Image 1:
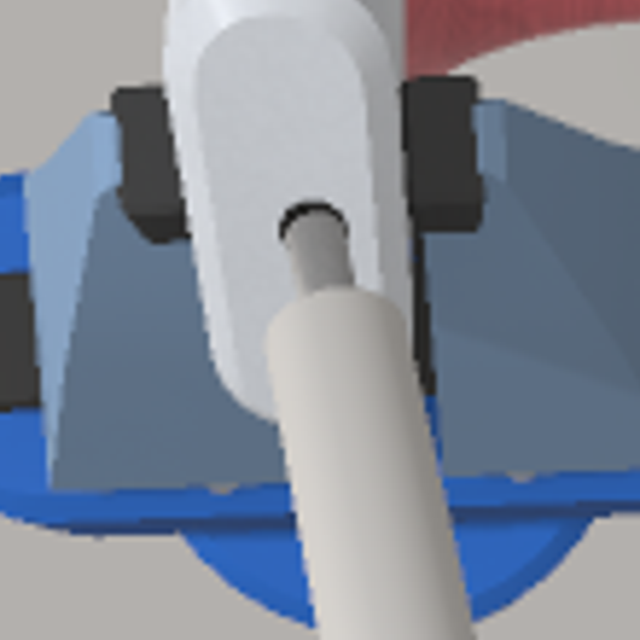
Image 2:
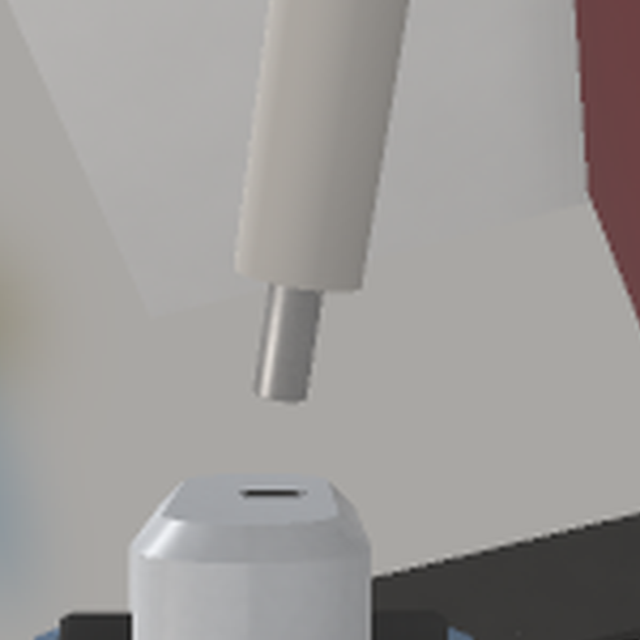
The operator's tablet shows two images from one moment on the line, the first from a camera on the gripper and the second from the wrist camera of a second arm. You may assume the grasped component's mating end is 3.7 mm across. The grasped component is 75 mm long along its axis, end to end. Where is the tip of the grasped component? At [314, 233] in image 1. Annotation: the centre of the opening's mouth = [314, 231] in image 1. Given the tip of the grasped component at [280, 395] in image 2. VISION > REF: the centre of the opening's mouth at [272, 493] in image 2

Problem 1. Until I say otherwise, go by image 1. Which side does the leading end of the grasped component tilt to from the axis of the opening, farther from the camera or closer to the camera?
closer
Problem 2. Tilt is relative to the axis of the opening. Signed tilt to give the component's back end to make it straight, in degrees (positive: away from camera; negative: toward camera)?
-12°
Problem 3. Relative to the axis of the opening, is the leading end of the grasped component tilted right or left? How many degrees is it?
left, 10°
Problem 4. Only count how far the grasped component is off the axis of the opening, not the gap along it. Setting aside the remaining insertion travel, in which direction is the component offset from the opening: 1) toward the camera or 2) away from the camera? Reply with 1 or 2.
1
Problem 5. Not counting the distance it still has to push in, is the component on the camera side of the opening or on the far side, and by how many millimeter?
On the camera side, 4.3 mm.
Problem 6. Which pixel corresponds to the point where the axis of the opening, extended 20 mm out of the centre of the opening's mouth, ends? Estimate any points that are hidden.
[311, 431]
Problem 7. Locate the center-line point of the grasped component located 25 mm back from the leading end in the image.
[383, 566]
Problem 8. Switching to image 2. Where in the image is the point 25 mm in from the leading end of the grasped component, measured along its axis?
[336, 18]
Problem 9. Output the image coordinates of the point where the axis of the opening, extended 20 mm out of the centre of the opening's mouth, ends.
[271, 190]
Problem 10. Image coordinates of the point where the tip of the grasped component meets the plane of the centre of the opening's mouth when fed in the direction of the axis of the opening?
[280, 487]
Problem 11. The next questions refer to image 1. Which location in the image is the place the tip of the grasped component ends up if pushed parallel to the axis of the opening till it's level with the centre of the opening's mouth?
[315, 172]
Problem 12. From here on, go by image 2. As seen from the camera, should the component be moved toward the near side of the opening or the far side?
near
